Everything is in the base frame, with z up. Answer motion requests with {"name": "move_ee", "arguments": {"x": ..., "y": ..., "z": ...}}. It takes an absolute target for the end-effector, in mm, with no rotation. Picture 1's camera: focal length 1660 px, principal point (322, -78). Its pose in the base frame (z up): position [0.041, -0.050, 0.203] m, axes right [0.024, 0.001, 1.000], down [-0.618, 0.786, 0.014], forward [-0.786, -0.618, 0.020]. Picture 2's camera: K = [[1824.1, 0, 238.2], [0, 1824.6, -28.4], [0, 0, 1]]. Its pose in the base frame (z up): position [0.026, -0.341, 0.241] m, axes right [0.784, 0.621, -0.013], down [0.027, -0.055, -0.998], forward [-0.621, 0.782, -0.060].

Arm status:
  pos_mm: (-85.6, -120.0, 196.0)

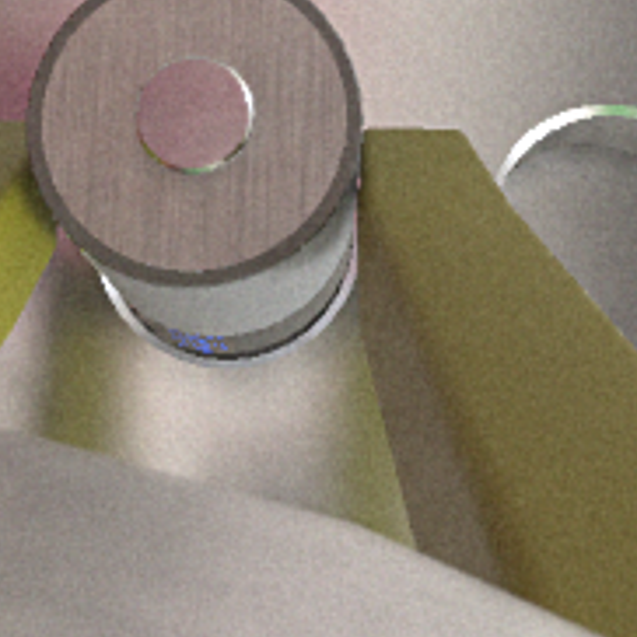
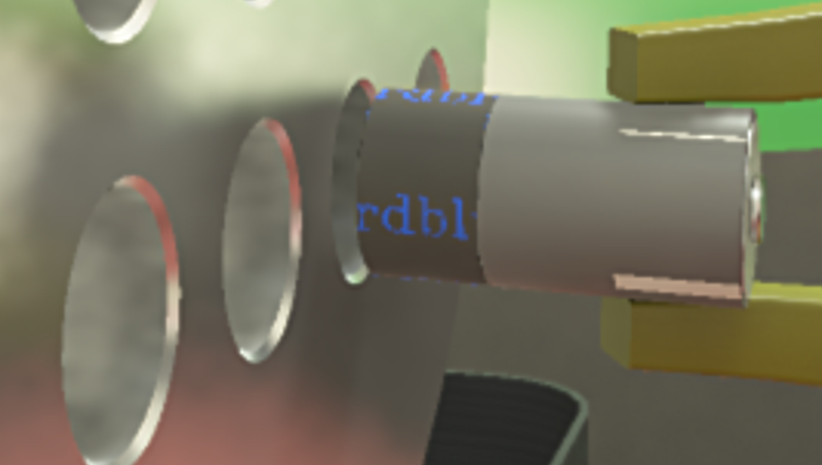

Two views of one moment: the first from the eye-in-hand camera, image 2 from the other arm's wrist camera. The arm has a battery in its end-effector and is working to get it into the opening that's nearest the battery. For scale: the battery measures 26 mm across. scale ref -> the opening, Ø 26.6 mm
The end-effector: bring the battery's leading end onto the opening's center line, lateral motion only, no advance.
{"name": "move_ee", "arguments": {"x": -85.6, "y": -120.0, "z": 196.0}}
